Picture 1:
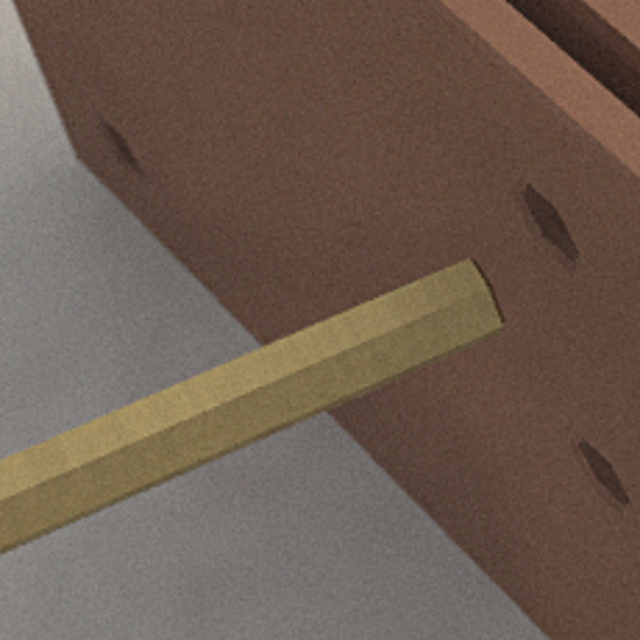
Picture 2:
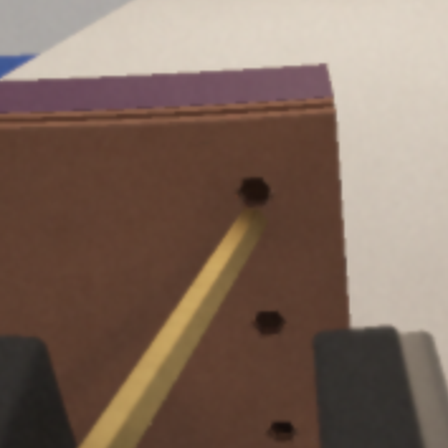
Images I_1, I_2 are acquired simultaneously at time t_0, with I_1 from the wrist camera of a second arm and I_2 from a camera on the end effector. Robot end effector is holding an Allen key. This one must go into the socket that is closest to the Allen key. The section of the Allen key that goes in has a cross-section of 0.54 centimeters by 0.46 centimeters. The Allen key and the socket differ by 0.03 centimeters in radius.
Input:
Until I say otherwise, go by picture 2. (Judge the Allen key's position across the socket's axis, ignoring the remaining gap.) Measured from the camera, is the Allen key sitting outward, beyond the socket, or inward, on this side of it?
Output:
Outward

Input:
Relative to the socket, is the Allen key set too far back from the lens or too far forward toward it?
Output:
Too far back from the lens, 3.0 mm.

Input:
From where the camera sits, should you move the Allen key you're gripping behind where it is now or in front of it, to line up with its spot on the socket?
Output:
In front

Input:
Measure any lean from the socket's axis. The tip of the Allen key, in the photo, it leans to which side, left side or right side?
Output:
right

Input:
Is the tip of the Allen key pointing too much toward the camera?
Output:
Yes

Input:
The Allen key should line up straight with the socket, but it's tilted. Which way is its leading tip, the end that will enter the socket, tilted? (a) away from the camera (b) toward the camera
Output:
b
